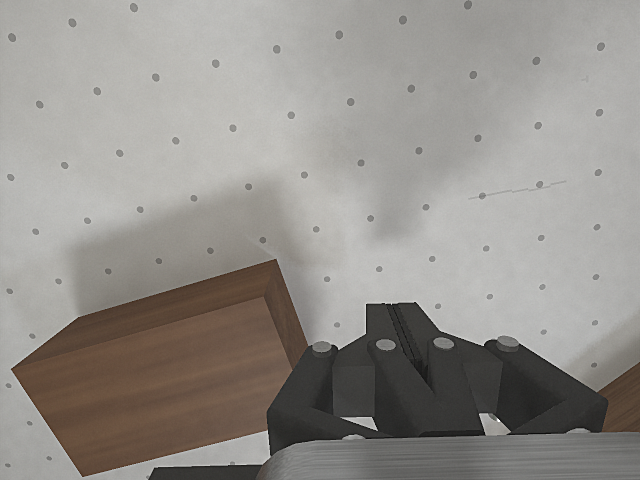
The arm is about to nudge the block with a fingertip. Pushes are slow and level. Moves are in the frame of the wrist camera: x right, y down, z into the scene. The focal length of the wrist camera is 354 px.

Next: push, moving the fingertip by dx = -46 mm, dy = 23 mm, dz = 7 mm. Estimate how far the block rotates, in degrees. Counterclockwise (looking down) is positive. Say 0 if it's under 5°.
-15

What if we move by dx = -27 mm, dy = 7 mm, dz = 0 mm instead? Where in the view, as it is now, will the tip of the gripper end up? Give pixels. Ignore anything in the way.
(305, 344)

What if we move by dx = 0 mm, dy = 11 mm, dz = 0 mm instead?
(390, 358)

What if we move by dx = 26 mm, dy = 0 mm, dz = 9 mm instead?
(460, 317)

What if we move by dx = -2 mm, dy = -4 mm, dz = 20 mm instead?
(374, 299)

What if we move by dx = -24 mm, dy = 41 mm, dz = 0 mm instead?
(316, 453)

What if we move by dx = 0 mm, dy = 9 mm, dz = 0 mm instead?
(390, 353)
